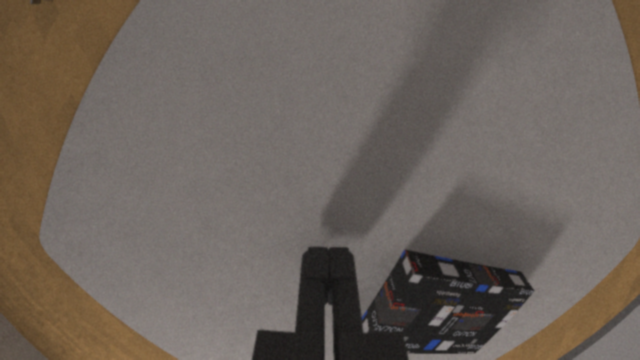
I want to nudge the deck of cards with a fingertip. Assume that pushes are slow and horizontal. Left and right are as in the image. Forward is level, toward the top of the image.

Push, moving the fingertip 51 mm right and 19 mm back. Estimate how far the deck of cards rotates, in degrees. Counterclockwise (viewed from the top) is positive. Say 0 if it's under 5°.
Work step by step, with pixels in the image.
The push goes from (327, 261) to (424, 286).
In the image, it goes mostly right.
The center of mass is at (448, 312).
The push's line passes above the center of mass.
Pushing right, above the center of mass, turns it clockwise.
Answer: -12

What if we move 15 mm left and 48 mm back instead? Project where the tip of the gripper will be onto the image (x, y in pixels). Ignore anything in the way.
(298, 323)
